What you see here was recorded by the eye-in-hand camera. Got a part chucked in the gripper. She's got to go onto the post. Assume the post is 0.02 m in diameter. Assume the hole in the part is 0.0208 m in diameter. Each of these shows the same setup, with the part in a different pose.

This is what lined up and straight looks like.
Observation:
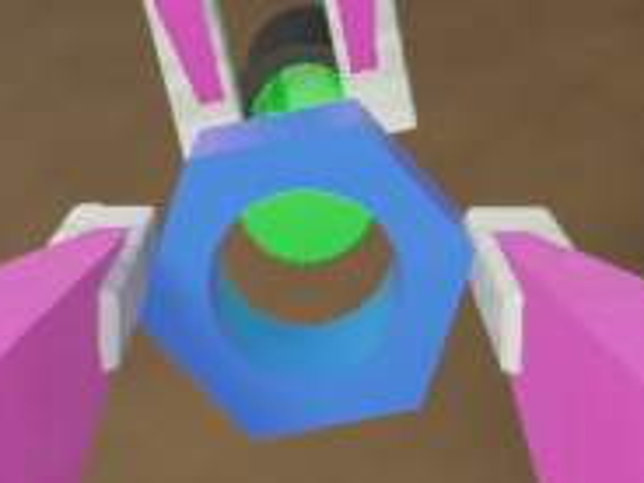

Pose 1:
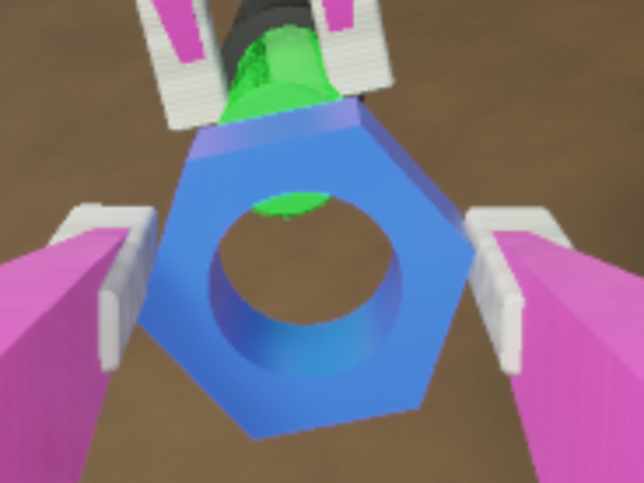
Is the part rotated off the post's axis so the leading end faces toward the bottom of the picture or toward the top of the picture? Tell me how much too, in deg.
0.0°
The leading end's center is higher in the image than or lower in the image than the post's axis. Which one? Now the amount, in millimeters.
4 mm lower
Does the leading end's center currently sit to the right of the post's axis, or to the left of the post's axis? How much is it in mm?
3 mm right
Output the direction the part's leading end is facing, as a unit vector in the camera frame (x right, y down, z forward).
[0.01, -0.23, 0.97]

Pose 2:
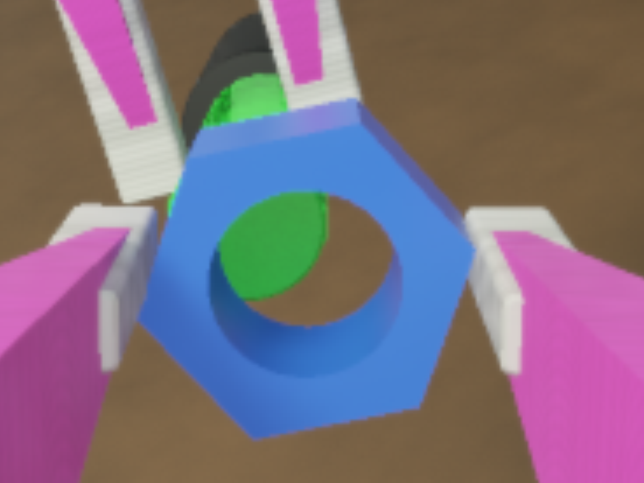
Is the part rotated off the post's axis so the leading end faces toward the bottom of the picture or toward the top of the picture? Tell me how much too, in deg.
0.0°
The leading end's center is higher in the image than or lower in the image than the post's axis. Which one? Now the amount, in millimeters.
1 mm lower
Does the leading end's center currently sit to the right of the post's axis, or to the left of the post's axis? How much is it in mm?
7 mm right
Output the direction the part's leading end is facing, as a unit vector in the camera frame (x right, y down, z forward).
[0.01, -0.21, 0.98]

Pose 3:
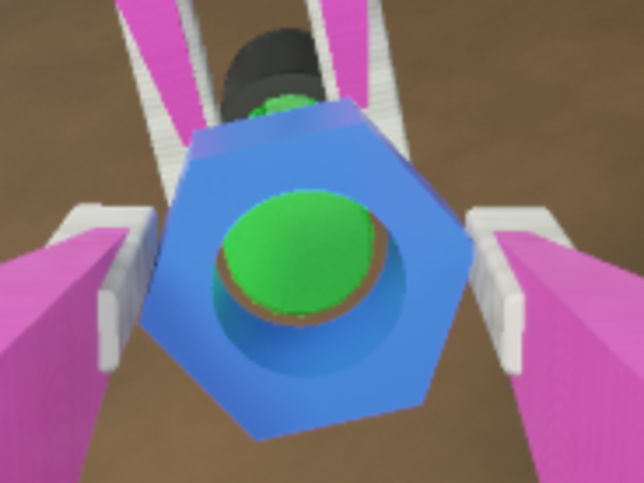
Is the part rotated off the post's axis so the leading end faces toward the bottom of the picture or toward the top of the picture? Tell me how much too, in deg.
0.0°
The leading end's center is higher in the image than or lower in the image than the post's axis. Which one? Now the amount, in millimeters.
4 mm higher
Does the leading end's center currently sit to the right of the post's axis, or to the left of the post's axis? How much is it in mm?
0 mm
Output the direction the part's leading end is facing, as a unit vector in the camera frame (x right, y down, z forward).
[-0.06, -0.21, 0.98]

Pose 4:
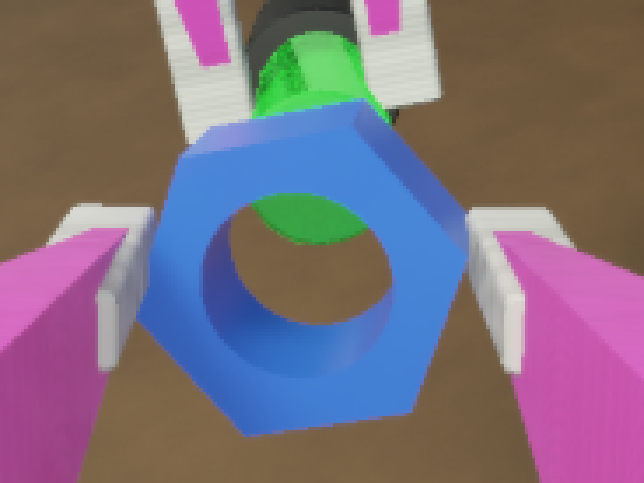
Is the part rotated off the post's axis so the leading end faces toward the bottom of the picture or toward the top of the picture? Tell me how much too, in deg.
0.9° up
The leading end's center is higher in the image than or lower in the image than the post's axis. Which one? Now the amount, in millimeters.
8 mm lower
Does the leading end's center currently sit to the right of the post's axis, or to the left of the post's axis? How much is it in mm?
1 mm left
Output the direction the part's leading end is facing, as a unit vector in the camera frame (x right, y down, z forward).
[0.13, -0.22, 0.97]

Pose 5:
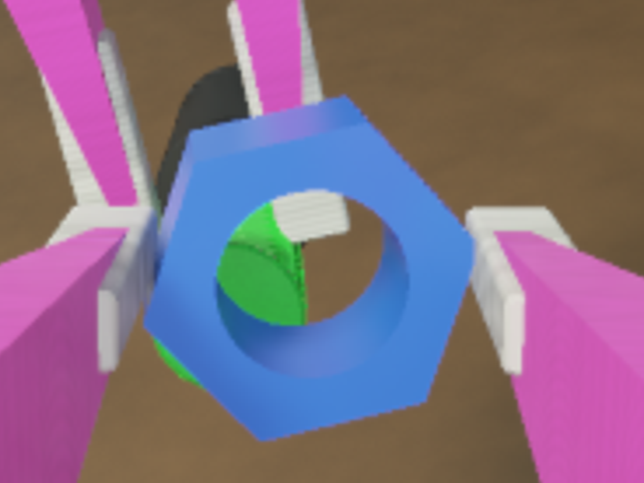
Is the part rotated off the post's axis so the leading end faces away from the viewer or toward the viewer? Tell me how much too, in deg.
0.3° toward
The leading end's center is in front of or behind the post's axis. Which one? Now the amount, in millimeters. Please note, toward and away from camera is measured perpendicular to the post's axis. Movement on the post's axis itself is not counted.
11 mm in front
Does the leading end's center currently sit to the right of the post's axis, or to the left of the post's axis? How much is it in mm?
8 mm right
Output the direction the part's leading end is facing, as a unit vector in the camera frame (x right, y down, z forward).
[-0.10, -0.22, 0.97]

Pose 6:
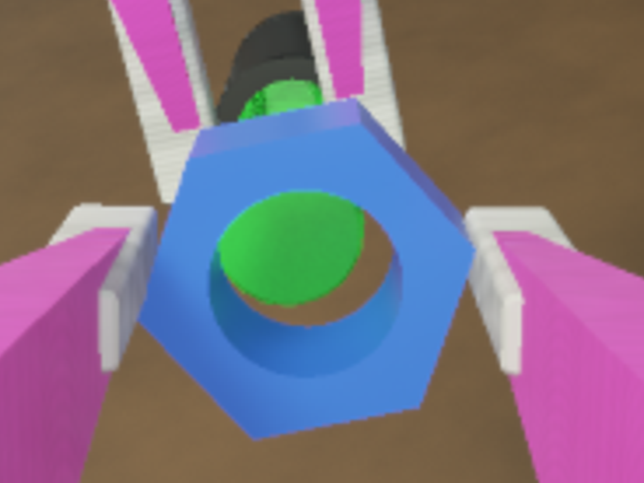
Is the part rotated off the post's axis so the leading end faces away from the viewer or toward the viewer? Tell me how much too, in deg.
0.9° away
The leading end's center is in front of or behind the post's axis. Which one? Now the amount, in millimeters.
2 mm in front
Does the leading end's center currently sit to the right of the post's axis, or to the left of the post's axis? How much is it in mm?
2 mm right
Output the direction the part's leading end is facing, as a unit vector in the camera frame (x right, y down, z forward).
[0.01, -0.21, 0.98]
